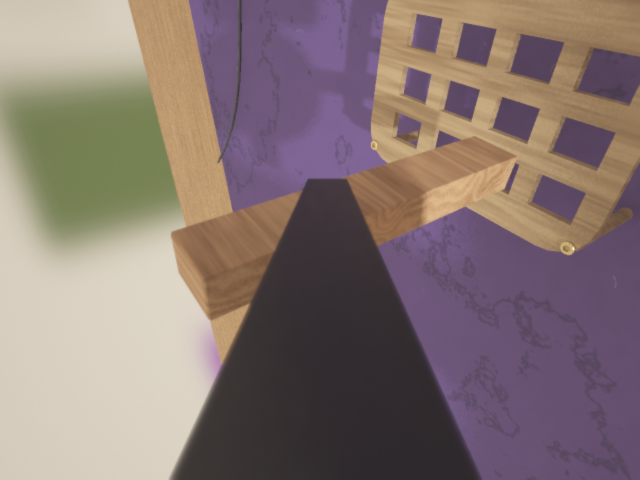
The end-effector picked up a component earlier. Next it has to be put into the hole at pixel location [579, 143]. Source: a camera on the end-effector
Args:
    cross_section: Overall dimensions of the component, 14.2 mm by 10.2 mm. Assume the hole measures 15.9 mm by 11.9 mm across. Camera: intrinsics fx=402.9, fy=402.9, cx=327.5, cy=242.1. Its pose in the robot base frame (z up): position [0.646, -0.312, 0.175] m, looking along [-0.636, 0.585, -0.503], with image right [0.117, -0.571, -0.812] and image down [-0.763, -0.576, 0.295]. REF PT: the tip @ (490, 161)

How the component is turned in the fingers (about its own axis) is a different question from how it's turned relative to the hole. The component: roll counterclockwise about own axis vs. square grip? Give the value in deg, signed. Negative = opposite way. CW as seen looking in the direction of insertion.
-7.6

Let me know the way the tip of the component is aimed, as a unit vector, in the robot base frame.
[0.02, 0.03, -1.00]

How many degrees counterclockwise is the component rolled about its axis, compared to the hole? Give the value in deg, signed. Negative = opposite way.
-3.4

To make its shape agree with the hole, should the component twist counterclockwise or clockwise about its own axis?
counterclockwise

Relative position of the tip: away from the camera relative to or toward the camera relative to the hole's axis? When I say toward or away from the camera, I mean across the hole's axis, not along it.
away

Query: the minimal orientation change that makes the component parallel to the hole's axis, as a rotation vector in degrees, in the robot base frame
[-2, 1, 0]

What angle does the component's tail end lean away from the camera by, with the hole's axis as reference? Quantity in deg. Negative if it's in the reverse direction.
-0.3

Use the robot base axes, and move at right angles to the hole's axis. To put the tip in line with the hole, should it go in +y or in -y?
-y

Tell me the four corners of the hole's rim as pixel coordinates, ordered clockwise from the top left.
(562, 115), (615, 132), (596, 171), (547, 152)

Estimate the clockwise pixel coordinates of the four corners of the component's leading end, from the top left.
(475, 135), (518, 155), (505, 188), (465, 167)

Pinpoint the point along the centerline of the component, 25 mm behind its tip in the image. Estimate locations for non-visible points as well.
(432, 183)

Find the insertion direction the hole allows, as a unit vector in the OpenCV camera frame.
[0.81, -0.30, 0.50]

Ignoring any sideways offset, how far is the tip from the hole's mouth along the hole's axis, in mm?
29.2 mm

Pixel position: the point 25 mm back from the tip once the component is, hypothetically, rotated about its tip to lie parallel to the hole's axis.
(430, 180)

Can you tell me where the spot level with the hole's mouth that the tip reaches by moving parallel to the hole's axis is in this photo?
(545, 144)
